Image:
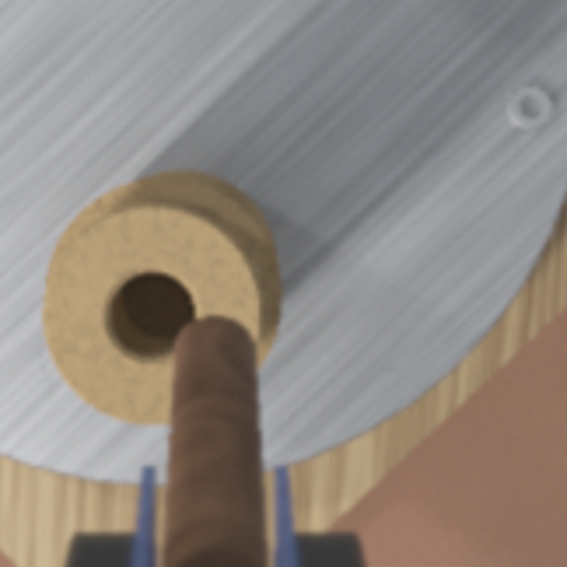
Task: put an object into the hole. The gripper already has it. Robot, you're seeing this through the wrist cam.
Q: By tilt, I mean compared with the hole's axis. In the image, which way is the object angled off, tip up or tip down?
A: Tip up
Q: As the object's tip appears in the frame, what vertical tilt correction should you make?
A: Tip tilted down
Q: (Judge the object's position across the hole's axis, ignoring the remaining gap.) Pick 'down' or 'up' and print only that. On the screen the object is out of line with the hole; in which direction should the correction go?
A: up
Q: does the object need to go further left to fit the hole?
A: yes
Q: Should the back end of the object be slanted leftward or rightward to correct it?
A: It should be slanted leftward.
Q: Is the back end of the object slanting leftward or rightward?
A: It slants rightward.
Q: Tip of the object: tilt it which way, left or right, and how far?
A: 1.7° to the right
